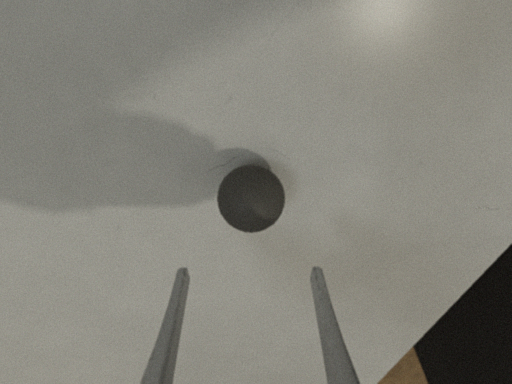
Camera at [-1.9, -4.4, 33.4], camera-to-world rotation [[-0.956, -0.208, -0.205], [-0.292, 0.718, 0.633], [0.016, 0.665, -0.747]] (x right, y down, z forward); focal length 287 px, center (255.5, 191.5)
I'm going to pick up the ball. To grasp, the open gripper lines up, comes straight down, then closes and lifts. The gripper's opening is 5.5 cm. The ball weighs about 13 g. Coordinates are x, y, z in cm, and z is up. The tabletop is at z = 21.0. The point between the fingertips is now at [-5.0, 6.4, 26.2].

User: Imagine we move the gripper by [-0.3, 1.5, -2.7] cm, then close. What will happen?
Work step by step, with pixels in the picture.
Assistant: Open fingertips: [197, 245] and [296, 245]
Their height above the table: 2.5 cm
Way in: clear.
Between the pads: nothing. They close 0.7 cm to the side of it.
Answer: The fingers miss it, and close on air.
